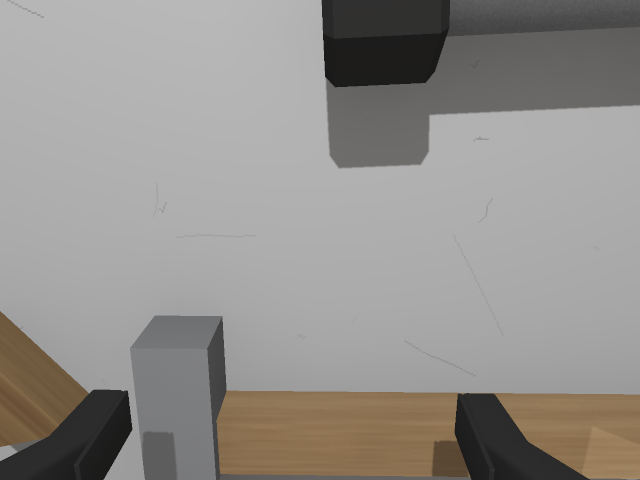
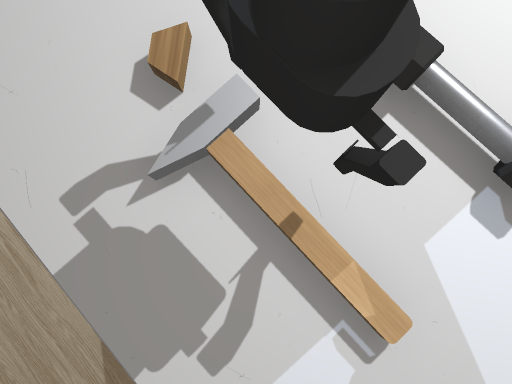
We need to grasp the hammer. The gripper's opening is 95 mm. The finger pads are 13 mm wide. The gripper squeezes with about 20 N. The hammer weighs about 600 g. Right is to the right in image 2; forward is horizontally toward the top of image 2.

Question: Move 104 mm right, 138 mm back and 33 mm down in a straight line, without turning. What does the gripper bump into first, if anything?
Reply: Nothing
